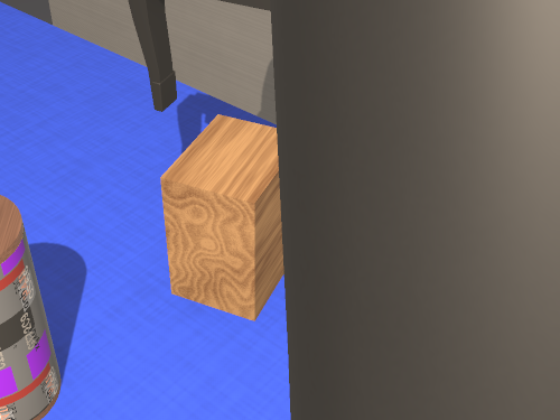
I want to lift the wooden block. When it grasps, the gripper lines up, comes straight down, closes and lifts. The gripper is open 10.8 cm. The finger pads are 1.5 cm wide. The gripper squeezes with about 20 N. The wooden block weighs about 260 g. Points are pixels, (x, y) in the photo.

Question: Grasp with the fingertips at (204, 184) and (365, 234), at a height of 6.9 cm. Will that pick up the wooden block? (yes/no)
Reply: no
